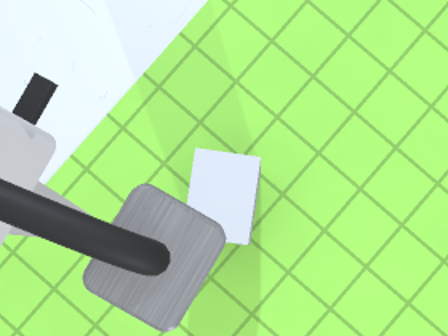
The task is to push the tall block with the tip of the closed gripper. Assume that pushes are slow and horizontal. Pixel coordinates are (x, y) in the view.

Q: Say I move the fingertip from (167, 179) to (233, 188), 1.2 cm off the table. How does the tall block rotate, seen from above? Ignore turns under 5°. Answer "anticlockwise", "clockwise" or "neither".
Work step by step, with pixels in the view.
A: In the view, it goes mostly right.
The center of mass is at (225, 200).
The push's line passes above the center of mass.
Pushing right, above the center of mass, turns it clockwise.
Answer: clockwise
